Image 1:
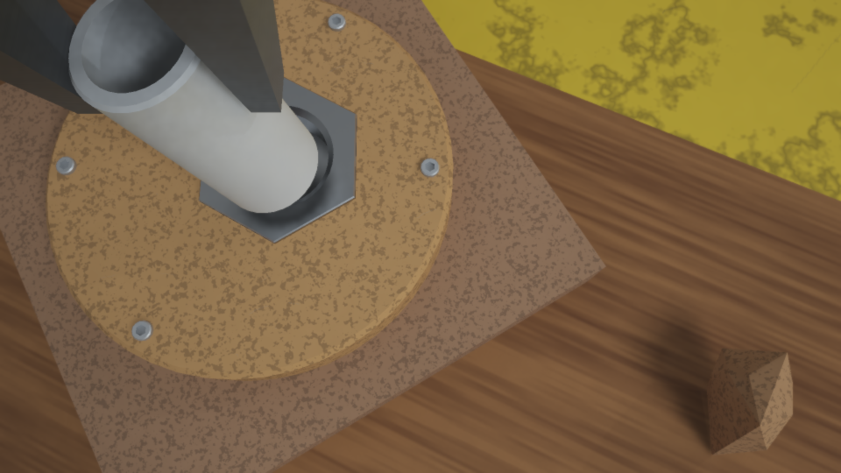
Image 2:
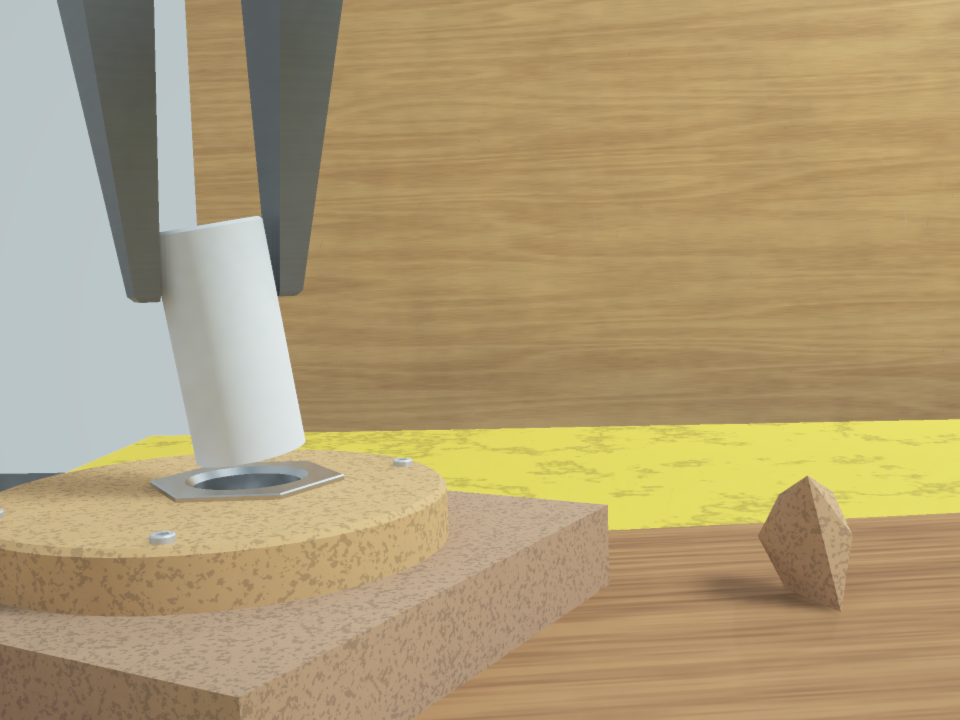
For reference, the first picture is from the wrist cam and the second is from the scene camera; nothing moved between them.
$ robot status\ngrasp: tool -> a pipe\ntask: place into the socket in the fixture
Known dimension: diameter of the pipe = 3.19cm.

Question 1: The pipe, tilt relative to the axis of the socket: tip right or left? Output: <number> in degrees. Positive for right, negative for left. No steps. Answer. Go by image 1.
8.4

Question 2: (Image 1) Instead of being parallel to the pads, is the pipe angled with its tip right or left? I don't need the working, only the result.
right

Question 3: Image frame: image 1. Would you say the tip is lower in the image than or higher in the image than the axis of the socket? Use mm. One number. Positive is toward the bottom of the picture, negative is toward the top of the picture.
6

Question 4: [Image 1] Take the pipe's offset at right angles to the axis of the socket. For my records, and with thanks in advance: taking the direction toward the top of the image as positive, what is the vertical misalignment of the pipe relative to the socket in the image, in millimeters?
-6 mm
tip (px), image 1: (268, 163)
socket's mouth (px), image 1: (278, 155)
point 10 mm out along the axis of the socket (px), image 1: (270, 143)
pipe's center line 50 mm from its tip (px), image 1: (179, 82)
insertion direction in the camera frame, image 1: [0.04, 0.26, 0.97]
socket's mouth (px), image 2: (247, 477)
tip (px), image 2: (251, 451)
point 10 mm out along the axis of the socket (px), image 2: (245, 444)
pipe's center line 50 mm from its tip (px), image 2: (217, 283)
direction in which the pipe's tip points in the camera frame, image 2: [0.16, 0.98, 0.15]
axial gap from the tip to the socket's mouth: 9 mm
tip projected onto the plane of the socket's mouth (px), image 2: (252, 480)
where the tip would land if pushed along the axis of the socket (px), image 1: (276, 174)

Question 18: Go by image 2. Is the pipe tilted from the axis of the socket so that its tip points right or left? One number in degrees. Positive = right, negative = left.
8.2
